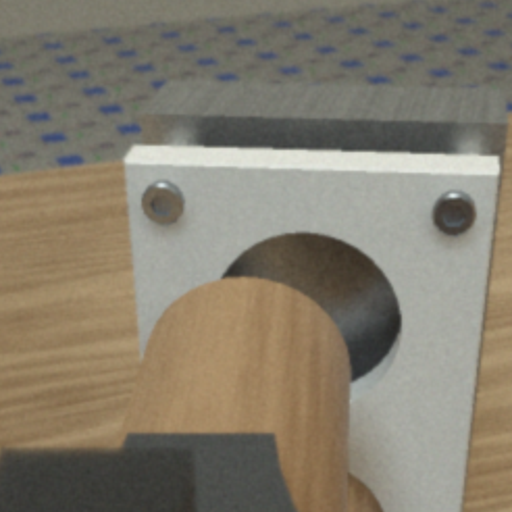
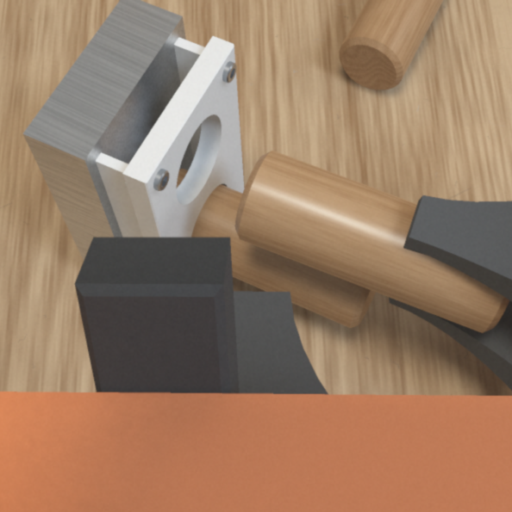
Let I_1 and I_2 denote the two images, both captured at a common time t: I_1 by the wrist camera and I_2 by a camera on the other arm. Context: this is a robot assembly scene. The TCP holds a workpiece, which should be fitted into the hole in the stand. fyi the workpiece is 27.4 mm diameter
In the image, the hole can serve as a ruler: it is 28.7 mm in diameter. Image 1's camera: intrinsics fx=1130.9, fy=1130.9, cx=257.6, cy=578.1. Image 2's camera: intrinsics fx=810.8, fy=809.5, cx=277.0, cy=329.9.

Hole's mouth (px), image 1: [305, 326]
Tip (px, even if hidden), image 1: [248, 365]
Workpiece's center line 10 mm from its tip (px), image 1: [241, 405]
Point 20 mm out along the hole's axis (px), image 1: [288, 389]
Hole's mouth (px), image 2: [199, 160]
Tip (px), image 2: [250, 193]
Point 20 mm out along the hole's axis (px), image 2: [259, 185]
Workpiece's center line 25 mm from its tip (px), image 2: [330, 223]
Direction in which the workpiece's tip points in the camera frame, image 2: [-0.93, -0.37, 0.09]
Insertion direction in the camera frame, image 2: [-0.90, -0.40, 0.17]
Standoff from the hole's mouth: 20.0 mm
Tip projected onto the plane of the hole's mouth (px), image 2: [190, 168]
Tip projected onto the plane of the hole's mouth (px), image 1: [268, 304]
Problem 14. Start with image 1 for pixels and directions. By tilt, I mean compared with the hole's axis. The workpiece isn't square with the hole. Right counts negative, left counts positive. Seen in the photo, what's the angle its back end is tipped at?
-5°
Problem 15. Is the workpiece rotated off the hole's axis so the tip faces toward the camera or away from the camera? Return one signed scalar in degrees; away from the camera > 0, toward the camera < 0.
-2
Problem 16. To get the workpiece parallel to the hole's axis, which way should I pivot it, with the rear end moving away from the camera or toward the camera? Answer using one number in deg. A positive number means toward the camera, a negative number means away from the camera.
+2
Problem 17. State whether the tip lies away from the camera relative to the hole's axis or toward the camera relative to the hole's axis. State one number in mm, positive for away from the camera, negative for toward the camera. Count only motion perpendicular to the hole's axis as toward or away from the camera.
-1.7
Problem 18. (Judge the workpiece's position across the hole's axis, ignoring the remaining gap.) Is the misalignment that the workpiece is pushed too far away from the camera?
No
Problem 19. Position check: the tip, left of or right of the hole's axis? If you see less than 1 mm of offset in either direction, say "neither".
Left
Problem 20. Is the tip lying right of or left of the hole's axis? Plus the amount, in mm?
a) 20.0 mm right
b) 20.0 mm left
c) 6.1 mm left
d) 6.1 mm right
c
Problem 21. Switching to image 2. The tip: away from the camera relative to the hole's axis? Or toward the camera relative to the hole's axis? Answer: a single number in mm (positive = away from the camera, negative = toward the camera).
-5.5
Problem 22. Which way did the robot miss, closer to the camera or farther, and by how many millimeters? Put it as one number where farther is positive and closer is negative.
-5.5 mm
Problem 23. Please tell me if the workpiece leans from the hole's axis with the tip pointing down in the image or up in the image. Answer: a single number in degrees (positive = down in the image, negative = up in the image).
+2
